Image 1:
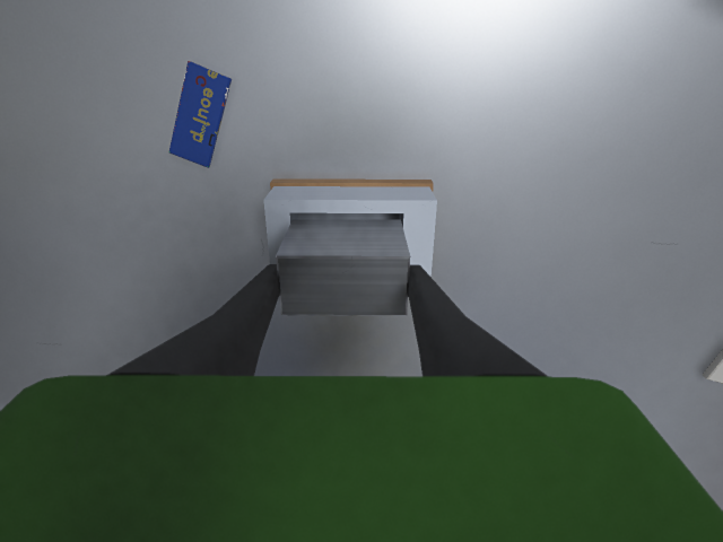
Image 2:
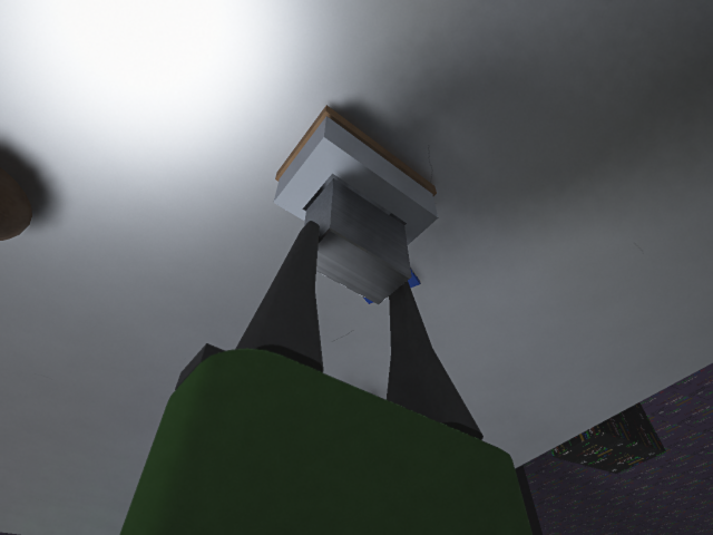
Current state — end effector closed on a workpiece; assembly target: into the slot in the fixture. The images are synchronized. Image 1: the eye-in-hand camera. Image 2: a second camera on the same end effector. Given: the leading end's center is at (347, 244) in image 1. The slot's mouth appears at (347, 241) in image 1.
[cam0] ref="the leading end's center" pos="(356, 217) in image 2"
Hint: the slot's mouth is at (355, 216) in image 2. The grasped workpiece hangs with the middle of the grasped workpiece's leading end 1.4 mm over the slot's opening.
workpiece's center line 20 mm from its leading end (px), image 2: (356, 243)
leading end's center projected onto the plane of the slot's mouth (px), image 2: (356, 215)

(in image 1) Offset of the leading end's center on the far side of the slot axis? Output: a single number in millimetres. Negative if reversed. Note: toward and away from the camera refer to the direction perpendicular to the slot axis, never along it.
0.7
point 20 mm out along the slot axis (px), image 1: (345, 261)

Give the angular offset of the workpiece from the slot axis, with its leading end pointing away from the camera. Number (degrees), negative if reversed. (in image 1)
0
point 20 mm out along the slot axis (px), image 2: (355, 242)
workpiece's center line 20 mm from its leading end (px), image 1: (345, 264)
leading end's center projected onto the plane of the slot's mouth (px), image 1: (347, 243)
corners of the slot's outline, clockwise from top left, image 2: (332, 173), (406, 223), (375, 253), (302, 209)
